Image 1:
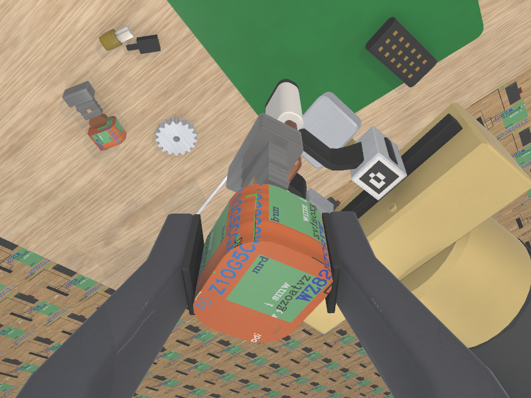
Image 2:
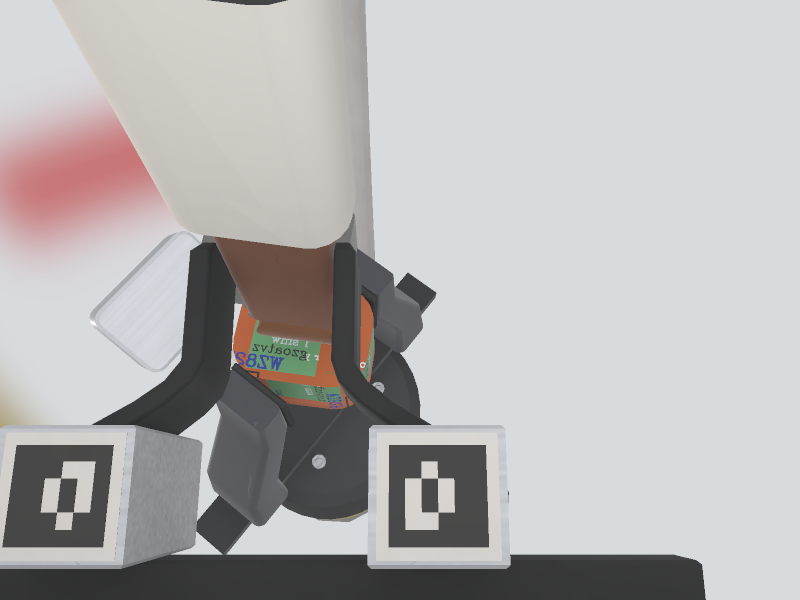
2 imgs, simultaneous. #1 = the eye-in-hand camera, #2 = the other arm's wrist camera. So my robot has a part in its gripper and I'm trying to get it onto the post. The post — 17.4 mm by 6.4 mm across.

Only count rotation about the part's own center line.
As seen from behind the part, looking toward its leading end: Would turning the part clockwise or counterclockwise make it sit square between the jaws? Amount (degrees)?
Counterclockwise, 29.6°

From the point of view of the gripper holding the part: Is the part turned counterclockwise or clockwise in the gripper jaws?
Clockwise

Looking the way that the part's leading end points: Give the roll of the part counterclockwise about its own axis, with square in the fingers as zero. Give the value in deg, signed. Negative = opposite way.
-29.6
